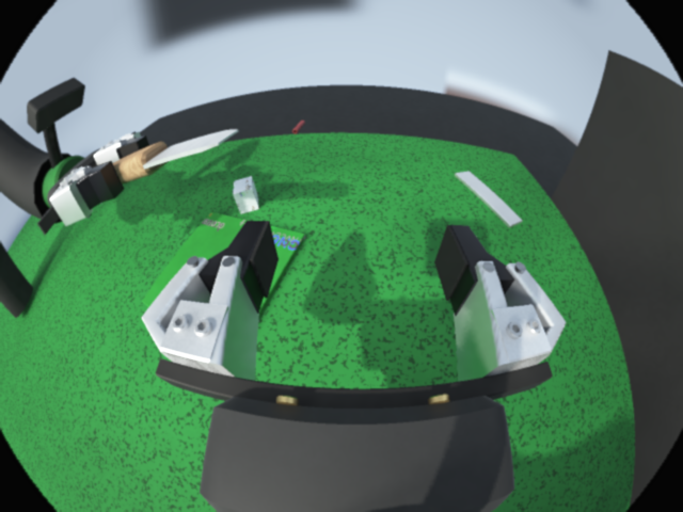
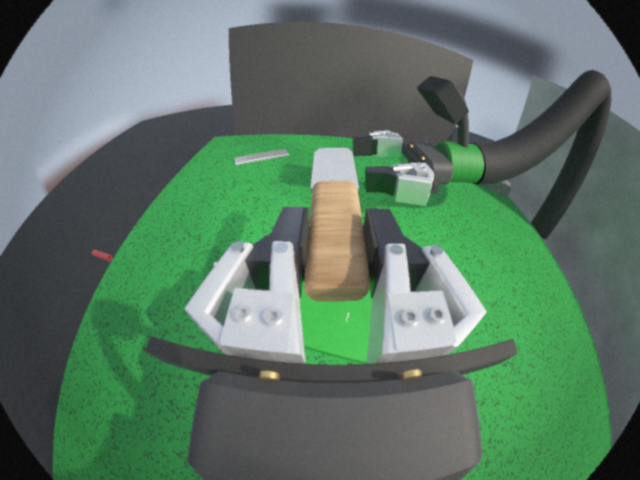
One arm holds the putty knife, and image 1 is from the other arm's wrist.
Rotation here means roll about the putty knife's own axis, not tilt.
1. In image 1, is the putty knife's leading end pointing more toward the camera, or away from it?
toward
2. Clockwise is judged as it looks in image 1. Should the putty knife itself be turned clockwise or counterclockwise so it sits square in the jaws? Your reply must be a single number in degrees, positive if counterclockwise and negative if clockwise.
3
